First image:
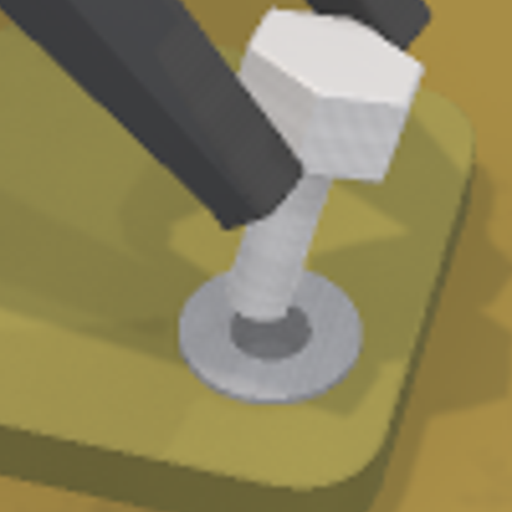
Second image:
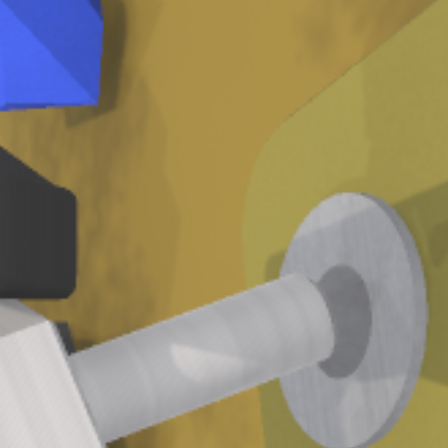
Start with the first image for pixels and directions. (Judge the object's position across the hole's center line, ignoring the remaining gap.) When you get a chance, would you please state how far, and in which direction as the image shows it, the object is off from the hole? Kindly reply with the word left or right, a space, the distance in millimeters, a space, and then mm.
left 2.1 mm
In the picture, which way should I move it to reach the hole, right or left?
right
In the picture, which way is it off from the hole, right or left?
left
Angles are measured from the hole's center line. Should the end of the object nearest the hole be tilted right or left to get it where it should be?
right
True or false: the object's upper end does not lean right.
false
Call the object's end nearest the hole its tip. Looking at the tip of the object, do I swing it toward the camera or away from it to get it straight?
Away
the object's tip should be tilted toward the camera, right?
no
